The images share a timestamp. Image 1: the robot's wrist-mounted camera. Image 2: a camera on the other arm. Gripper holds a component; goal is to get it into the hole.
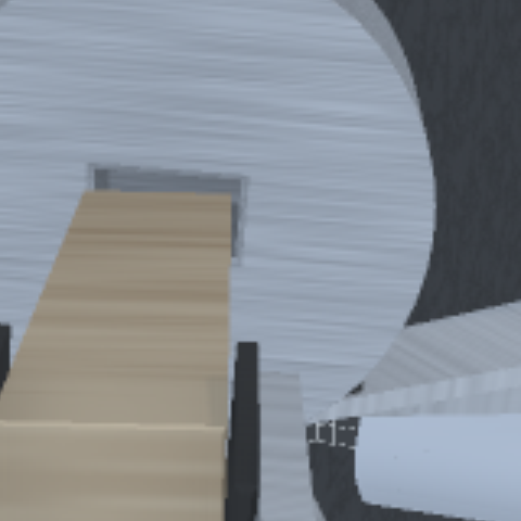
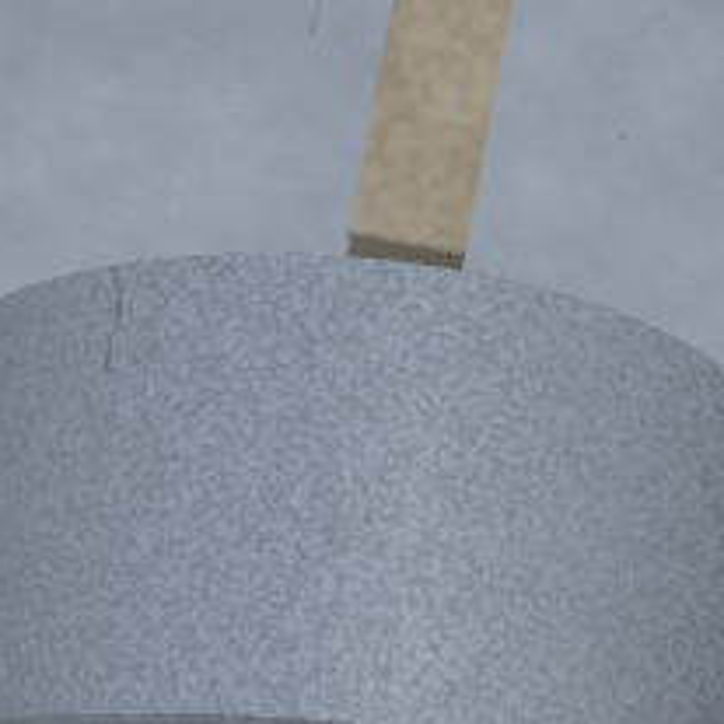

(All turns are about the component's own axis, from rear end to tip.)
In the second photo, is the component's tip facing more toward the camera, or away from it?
Toward

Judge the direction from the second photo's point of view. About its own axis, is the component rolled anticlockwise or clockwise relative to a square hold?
Clockwise

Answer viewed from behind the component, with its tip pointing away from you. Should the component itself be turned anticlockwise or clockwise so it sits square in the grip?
Clockwise
